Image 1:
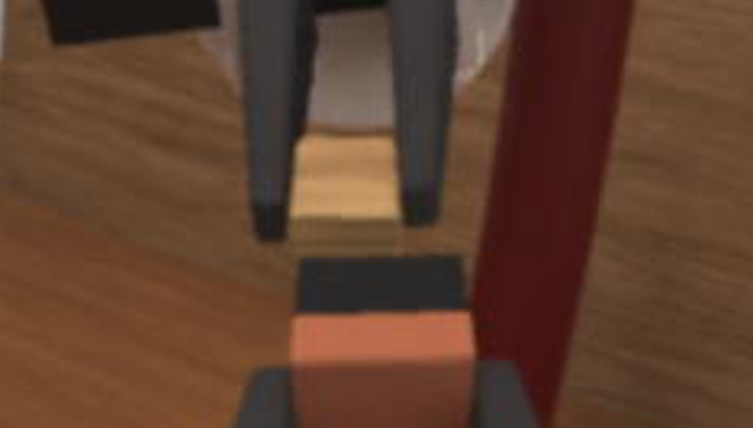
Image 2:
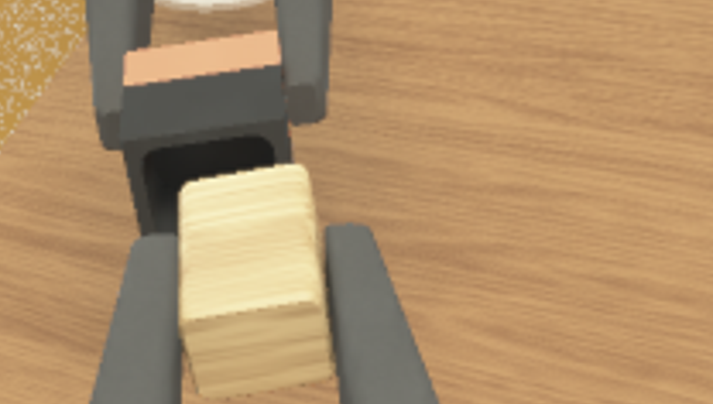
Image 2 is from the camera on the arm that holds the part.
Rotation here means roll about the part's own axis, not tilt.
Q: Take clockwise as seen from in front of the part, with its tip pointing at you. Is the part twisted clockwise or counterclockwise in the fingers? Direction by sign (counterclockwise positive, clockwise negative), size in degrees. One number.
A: -8
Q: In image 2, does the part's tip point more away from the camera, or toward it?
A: Away
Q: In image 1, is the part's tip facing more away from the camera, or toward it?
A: Toward
